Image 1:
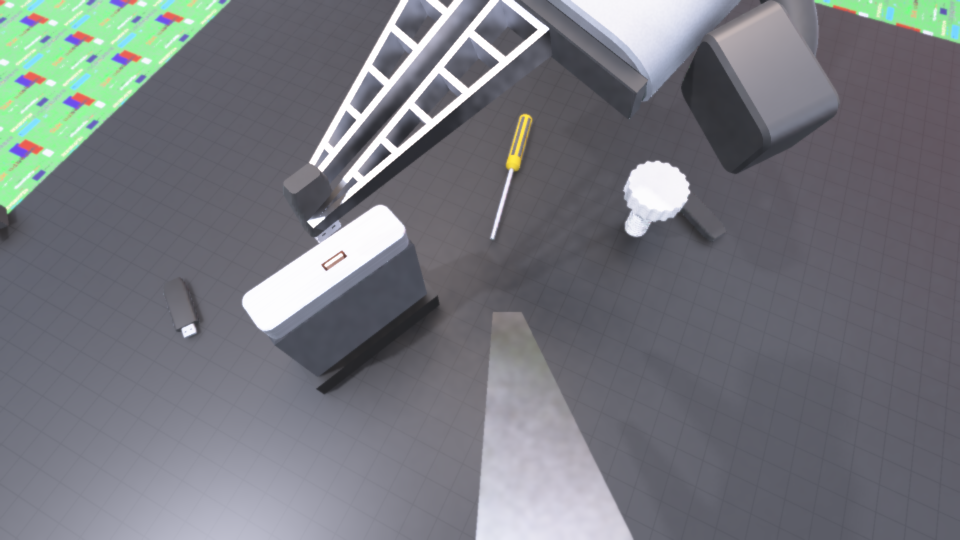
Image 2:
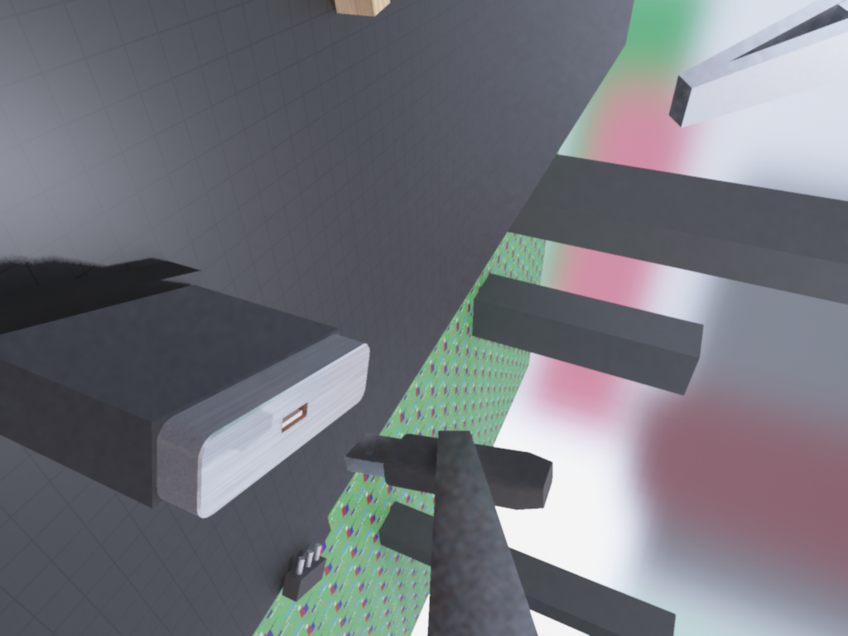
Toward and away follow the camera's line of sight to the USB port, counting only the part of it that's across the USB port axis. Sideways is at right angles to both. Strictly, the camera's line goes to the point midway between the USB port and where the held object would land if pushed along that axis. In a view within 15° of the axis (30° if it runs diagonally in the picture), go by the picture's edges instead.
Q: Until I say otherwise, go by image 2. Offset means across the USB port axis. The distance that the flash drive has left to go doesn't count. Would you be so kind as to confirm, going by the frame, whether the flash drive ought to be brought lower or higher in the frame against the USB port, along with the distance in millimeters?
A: Higher, 3 mm
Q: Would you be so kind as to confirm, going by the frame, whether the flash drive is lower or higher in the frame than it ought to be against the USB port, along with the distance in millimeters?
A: Lower, 3 mm
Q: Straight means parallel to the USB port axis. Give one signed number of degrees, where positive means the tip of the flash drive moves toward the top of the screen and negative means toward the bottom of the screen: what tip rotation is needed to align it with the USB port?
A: 10
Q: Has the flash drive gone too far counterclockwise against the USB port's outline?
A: Yes
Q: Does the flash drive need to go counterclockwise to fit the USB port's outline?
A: No
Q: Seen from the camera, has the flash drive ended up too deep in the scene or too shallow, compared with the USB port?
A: Too shallow
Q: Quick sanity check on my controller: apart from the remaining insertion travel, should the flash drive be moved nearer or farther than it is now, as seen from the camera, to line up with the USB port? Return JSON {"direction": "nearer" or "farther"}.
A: {"direction": "farther"}
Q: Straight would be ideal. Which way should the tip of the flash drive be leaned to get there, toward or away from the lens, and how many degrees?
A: Toward the lens, 7°
